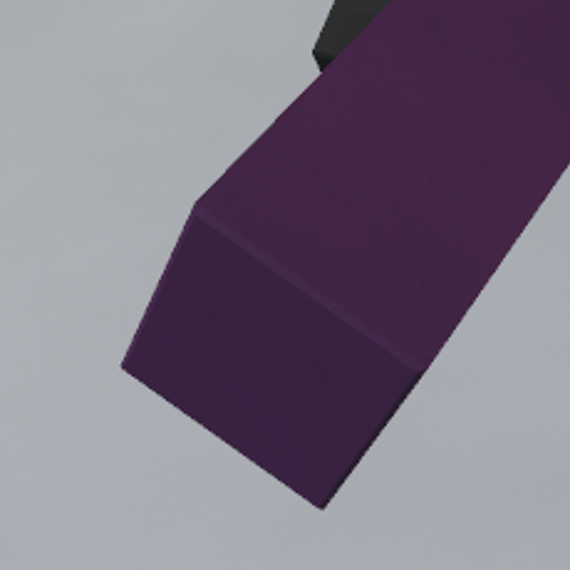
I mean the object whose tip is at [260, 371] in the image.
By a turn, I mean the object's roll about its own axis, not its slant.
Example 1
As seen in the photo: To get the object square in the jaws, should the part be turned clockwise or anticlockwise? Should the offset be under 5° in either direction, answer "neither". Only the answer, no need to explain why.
anticlockwise
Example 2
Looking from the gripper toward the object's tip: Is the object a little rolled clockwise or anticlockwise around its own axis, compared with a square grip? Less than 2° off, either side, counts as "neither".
anticlockwise
